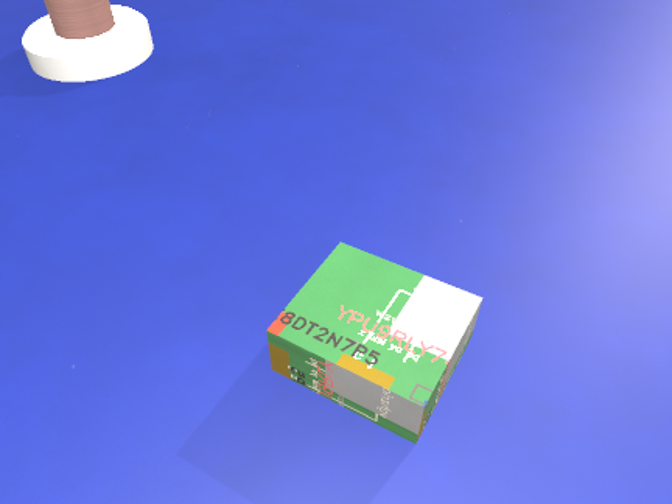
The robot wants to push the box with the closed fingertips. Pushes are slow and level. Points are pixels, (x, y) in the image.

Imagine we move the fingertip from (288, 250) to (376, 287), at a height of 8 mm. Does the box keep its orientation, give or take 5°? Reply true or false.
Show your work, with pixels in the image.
In the image, it goes mostly right.
The center of mass is at (375, 334). Projected to the push's height, it's at (374, 341).
The push's line passes above the center of mass.
Pushing right, above the center of mass, turns it clockwise.
Answer: false
